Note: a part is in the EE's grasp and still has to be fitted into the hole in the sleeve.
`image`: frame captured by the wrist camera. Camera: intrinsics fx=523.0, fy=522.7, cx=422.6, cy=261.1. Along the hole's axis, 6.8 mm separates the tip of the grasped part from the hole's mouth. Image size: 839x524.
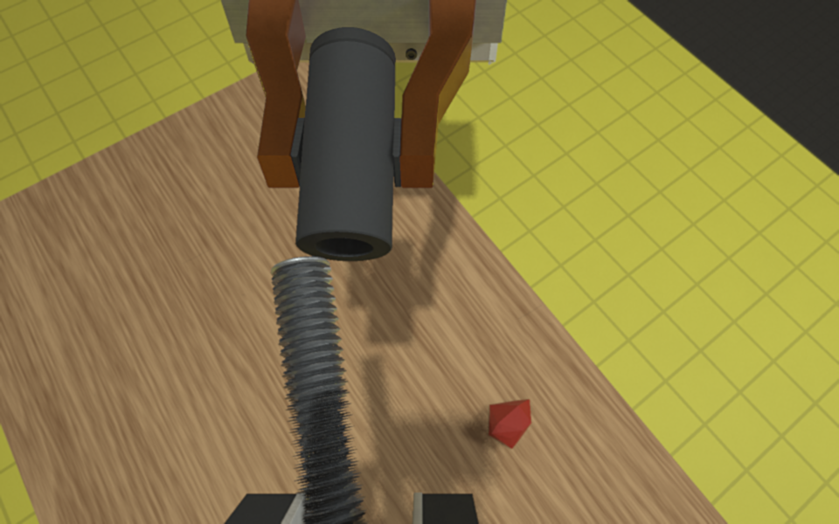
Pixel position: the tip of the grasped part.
[300, 266]

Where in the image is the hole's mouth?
[344, 247]

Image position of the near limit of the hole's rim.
[345, 238]

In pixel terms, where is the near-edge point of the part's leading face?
[299, 256]

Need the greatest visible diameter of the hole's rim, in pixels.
59 px

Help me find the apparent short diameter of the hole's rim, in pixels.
18 px

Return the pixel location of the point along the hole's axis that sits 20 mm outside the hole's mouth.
[340, 319]

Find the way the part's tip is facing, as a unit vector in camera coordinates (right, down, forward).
[-0.19, -0.94, 0.29]

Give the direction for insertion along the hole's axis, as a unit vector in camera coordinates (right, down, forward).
[0.00, -0.96, 0.29]

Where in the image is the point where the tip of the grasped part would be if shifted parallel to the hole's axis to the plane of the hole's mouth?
[302, 241]

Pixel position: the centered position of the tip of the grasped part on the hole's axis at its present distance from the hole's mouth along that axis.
[343, 271]

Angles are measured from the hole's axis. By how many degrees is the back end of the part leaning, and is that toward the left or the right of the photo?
11°, toward the right.

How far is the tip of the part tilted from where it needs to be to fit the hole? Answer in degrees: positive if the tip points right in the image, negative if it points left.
-11°

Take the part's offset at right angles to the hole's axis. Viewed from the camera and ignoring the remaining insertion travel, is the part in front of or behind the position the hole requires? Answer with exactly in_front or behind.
in_front

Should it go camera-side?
No.

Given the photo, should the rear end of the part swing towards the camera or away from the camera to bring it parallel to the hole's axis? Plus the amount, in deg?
away, 2°

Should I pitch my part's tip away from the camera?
No.
